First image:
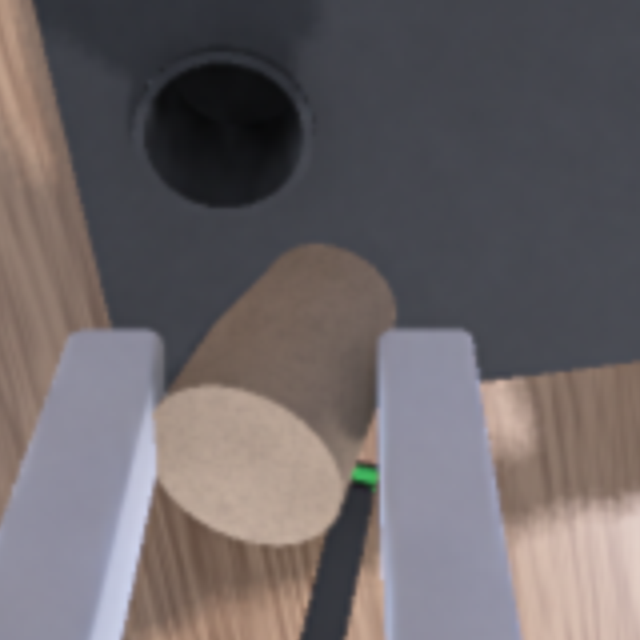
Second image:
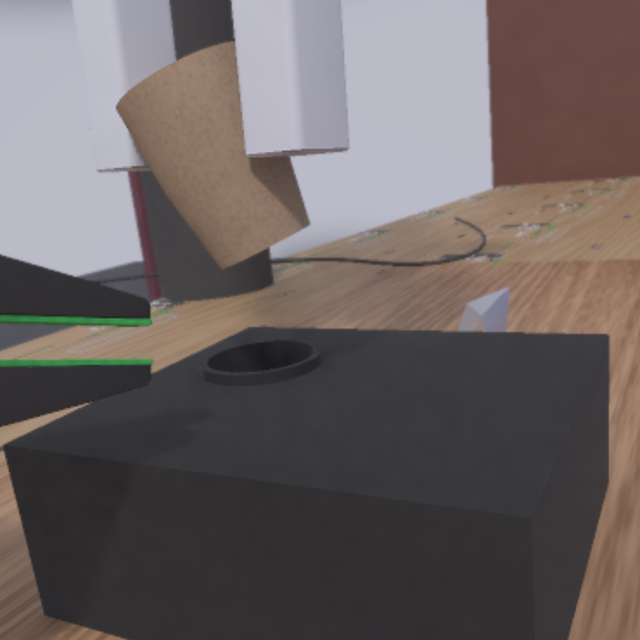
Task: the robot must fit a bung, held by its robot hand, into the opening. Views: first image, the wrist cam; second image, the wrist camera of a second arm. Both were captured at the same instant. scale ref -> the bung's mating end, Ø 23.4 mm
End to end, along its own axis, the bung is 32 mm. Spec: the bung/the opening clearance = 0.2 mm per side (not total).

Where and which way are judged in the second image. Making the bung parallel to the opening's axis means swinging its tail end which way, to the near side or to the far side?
near side

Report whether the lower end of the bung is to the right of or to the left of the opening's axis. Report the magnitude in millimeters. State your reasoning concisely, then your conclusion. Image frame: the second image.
Leading end at (266, 246), opening at (260, 355)
Gap along the axis ≈ 25.9 mm
Pushed straight in, it lands at (282, 380)
Its miss has a component of 18.6 px right
Scale that way ≈ 4.85 px/mm
Offset = 18.6 / 4.85 = 3.8 mm
Answer: right, 3.8 mm

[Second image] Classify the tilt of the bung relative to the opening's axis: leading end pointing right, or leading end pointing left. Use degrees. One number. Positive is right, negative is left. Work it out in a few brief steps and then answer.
Leading end at (266, 246)
30 mm back along its center line: (187, 91)
If it were straight, that would be at (244, 71)
The difference has a component of 59.5 px left
At about 5.81 px/mm, that's 59.5 / 5.81 = 10.2 mm
Its tail end leans asin(10.2 / 30) = 20° that way, so its leading end points right
Answer: 20

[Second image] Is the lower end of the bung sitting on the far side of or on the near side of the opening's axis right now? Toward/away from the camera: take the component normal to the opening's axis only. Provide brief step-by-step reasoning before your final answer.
The second image: leading end at (266, 246), opening at (260, 355)
The first image: leading end at (331, 299), opening at (223, 136)
Let g be the gap along the axis, d the offset away from the second image's camera, and s the offset to the right in the second image
s ≈ 3.8 mm
In the second image it looks 19.7 mm out along the axis: 0.96 g + 0.26 d = 19.7
In the first image it looks 18.7 mm across the axis (right is positive): -0.81 d + 0.59 s = 18.7
Solving: g = 26.0 mm, d = -20.3 mm
Answer: near side
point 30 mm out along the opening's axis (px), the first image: (204, 229)
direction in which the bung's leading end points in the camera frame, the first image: [0.29, -0.49, 0.82]
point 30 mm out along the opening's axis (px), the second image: (242, 217)
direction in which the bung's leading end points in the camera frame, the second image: [0.44, 0.87, 0.21]
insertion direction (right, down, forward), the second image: [0.10, 0.95, 0.28]
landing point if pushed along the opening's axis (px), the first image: (334, 213)

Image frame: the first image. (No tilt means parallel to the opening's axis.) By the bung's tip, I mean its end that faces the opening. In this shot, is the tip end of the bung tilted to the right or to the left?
It's tilted to the right.

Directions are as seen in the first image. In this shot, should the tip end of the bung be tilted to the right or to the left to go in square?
It should be tilted to the left.
